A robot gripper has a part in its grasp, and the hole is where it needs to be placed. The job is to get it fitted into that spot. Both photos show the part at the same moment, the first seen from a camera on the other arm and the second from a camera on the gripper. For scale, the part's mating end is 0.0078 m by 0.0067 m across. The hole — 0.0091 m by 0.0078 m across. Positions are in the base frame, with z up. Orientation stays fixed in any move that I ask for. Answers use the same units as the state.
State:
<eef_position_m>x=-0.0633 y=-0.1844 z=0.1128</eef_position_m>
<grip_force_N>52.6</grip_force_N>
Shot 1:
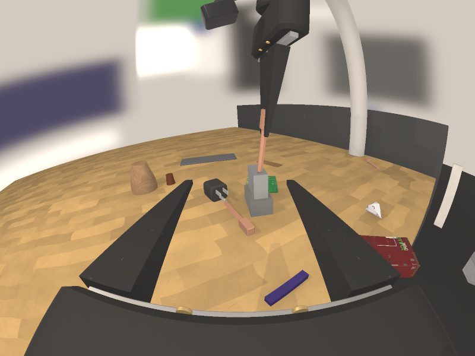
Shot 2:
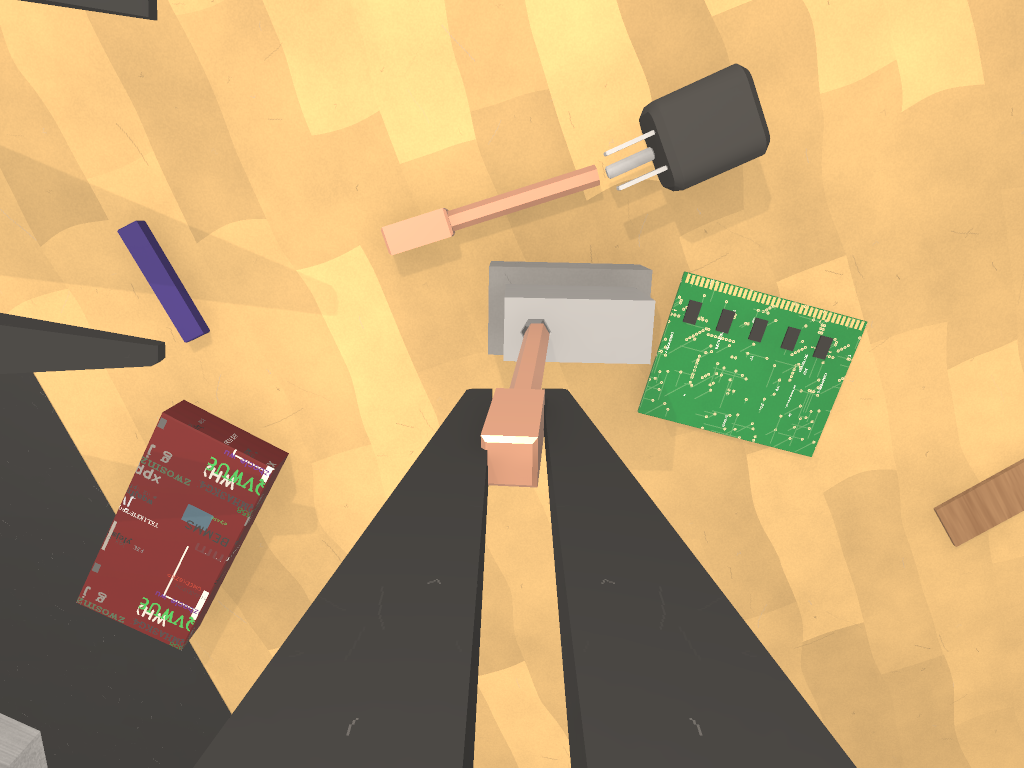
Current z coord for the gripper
0.1128 m
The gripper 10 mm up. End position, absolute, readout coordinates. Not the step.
x=-0.0633 y=-0.1844 z=0.1228
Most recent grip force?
52.6 N
